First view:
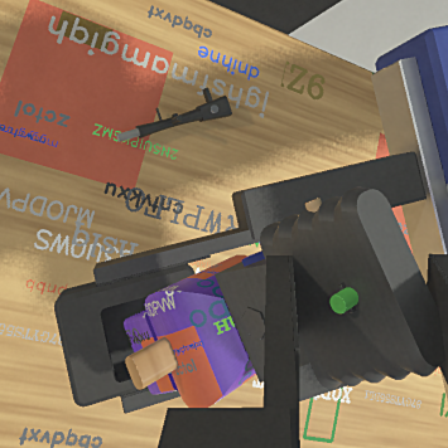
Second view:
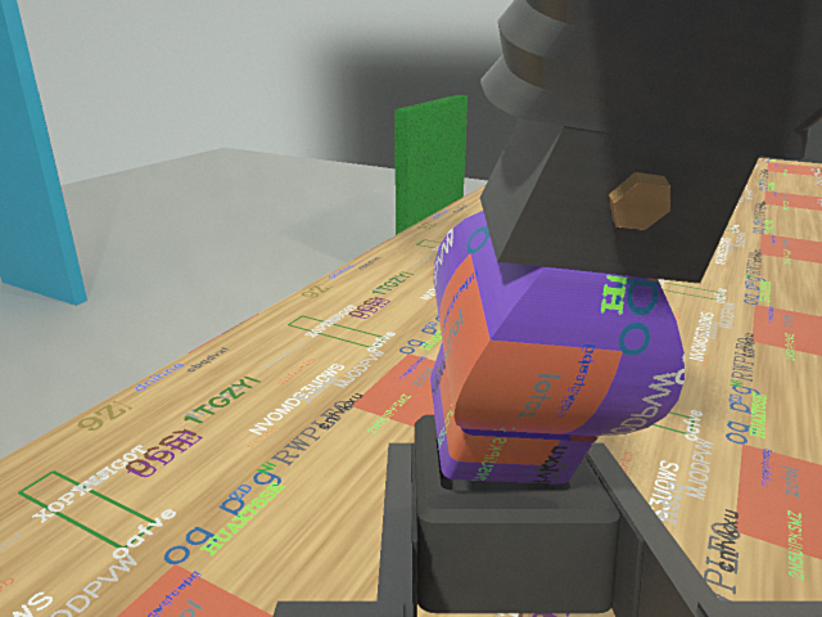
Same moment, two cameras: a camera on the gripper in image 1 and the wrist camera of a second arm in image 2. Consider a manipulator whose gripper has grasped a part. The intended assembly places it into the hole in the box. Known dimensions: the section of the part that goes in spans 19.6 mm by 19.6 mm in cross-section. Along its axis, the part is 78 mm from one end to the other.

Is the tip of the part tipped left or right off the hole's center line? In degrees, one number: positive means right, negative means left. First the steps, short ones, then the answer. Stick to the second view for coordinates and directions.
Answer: Tip at (495, 428)
50 mm back along its center line: (634, 140)
If it were straight, that would be at (506, 90)
The difference has a component of 112.6 px right
At about 8.56 px/mm, that's 112.6 / 8.56 = 13.2 mm
Its back end leans asin(13.2 / 50) = 15° that way, so its tip points left
Answer: -15

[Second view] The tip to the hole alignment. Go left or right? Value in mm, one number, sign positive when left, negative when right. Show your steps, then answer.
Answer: Tip at (495, 428), hole at (497, 459)
Gap along the axis ≈ 7.7 mm
Pushed straight in, it lands at (493, 473)
Its miss has a component of 3.9 px left
Scale that way ≈ 6.24 px/mm
Offset = 3.9 / 6.24 = 0.6 mm
Answer: -0.6

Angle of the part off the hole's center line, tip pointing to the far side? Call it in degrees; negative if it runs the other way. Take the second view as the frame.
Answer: 29

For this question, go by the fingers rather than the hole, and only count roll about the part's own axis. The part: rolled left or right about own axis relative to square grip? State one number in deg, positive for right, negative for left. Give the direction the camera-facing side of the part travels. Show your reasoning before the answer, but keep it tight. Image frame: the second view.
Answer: Across its tip, its midline runs from (437, 425) to (551, 431)
Square in the fingers, that would run from (441, 401) to (550, 457)
So it's rolled about 31° right
Answer: 31

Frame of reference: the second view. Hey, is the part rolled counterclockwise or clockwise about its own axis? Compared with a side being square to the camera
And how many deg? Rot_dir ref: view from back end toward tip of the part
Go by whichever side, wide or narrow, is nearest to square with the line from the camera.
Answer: 30° counterclockwise

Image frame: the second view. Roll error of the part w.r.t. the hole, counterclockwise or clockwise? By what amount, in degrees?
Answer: 7° counterclockwise

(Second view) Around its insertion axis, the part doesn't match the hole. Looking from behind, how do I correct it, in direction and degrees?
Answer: Clockwise by 7°

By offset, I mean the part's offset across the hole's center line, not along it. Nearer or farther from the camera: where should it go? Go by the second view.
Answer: farther

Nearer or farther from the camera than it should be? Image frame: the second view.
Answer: nearer
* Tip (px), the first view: (166, 342)
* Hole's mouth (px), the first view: (145, 335)
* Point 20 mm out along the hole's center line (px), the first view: (149, 353)
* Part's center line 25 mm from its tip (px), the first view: (223, 325)
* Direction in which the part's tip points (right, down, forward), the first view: [-0.63, 0.36, 0.68]
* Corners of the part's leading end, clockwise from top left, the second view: (431, 378), (538, 385), (565, 484), (443, 479)
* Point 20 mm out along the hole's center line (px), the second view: (501, 343)
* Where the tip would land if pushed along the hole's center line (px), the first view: (163, 335)
